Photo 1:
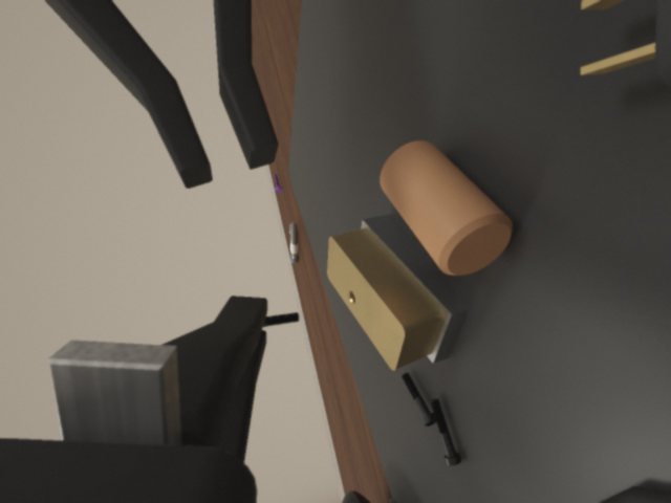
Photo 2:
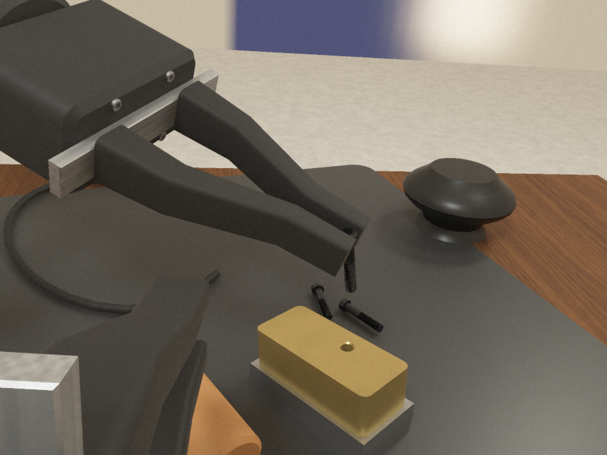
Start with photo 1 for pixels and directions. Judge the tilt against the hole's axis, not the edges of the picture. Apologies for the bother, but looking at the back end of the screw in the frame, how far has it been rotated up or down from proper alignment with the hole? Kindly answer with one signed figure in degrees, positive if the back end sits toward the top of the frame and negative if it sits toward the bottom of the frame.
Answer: +10°
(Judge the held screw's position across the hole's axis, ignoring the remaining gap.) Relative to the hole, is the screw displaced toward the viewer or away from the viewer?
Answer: Away from the viewer
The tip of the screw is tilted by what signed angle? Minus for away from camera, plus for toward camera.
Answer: -6°
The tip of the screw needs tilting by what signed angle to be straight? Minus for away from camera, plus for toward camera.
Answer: +6°
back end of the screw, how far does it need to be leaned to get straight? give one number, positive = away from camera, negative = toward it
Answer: +6°
